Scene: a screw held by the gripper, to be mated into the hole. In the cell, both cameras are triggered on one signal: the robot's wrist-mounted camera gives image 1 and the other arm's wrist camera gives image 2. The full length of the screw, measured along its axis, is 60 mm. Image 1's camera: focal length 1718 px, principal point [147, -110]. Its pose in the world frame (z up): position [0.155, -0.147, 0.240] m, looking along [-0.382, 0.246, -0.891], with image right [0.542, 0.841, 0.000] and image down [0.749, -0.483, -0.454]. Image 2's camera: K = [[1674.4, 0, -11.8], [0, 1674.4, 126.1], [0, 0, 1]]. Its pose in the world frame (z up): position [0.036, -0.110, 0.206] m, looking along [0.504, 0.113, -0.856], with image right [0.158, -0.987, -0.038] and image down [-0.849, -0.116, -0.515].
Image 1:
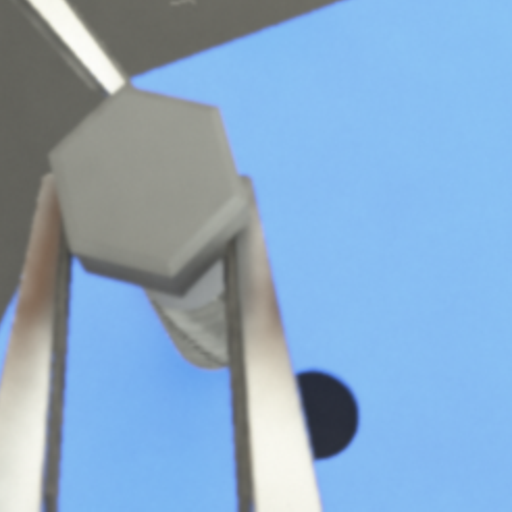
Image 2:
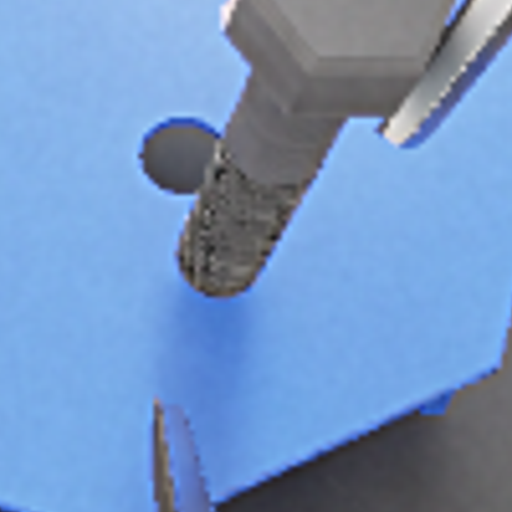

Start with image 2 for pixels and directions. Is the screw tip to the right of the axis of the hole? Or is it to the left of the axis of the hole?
Right
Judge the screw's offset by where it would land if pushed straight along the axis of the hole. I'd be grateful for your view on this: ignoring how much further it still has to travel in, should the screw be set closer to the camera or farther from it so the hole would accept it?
farther
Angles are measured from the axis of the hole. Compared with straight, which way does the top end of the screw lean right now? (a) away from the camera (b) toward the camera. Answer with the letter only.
b
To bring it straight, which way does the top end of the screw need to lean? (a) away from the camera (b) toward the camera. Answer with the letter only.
a
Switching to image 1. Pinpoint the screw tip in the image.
[212, 329]
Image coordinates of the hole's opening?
[314, 413]
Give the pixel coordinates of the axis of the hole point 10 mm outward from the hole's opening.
[322, 397]
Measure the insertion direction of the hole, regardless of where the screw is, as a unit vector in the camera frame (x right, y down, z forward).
[0.00, 0.45, 0.89]
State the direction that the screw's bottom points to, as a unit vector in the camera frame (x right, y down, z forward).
[0.13, 0.45, 0.88]
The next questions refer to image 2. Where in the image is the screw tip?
[217, 258]
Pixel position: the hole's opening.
[184, 155]
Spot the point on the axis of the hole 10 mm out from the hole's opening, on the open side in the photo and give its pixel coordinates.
[190, 111]
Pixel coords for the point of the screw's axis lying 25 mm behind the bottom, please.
[264, 164]
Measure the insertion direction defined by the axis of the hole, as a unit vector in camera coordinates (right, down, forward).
[0.04, 0.51, 0.86]
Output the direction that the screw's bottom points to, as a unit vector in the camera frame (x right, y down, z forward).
[-0.06, 0.44, 0.90]
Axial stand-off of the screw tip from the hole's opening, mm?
2 mm
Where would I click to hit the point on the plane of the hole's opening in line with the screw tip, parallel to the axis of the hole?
[215, 268]
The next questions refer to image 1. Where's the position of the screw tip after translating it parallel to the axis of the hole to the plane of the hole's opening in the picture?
[212, 334]
